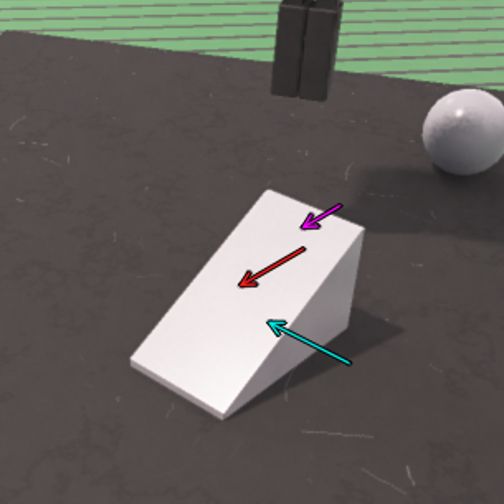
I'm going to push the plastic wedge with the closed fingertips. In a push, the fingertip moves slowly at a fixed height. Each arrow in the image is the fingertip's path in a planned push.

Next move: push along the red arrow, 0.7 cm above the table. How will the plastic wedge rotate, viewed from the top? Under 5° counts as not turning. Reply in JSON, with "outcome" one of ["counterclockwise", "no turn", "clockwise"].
{"outcome": "counterclockwise"}
